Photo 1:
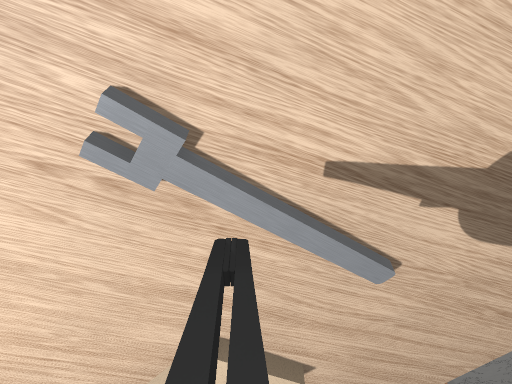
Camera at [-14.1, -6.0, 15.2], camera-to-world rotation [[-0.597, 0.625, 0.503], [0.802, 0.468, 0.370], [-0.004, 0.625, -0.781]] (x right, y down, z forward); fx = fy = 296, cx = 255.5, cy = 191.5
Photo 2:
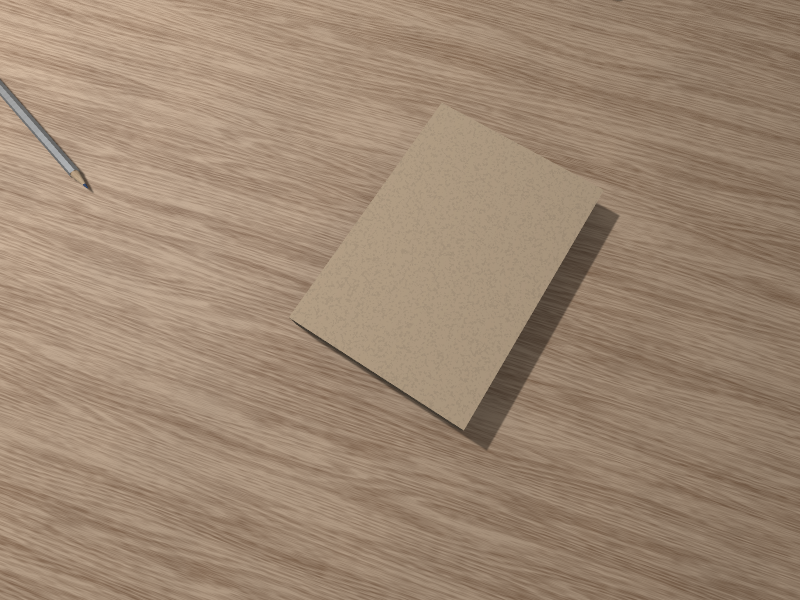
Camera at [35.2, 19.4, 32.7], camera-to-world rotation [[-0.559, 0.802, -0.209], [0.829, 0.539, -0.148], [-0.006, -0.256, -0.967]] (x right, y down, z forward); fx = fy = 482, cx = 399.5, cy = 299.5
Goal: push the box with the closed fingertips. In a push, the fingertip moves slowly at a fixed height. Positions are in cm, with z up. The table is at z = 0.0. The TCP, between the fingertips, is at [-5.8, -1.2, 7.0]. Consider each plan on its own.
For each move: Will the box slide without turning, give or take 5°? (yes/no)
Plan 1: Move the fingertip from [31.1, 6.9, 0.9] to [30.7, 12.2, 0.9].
no
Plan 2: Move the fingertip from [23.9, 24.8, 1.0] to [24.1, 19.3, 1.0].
yes
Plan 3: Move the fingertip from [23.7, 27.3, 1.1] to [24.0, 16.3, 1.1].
yes
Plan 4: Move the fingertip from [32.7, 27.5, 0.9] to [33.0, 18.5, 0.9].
no
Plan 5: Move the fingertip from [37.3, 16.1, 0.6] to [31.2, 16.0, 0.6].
yes
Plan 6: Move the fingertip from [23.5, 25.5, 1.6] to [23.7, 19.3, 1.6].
yes
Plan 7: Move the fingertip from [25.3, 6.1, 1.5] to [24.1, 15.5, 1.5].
yes
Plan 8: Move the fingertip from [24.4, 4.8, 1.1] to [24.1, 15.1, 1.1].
yes
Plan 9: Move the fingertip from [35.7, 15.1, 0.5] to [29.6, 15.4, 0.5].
yes
